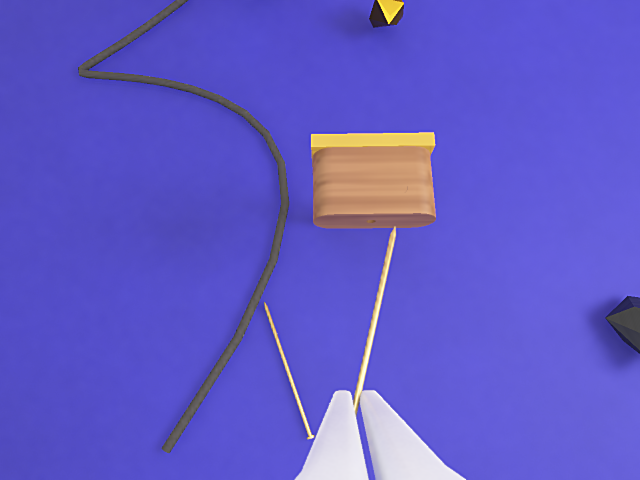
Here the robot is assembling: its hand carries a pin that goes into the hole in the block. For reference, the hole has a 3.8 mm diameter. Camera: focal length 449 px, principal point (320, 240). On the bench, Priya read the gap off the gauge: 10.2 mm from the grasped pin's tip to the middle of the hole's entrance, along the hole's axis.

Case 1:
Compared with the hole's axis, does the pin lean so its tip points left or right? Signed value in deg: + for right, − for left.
15
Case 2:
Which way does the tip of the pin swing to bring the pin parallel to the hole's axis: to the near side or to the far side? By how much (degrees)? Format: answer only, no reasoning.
4° to the near side
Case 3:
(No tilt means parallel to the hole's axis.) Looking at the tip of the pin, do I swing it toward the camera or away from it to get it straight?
Toward
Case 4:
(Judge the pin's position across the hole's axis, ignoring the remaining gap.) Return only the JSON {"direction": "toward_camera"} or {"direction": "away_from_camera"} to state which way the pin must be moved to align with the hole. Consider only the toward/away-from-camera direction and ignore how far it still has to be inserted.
{"direction": "away_from_camera"}
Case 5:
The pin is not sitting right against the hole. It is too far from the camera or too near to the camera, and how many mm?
Too near to the camera, by 20.8 mm.
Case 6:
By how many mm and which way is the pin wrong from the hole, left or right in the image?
8.9 mm right
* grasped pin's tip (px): (394, 226)
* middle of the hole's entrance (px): (370, 221)
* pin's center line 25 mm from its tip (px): (380, 293)
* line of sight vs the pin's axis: 67°
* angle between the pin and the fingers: 71°
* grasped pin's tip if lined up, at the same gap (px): (372, 245)
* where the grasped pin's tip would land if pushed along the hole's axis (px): (393, 200)
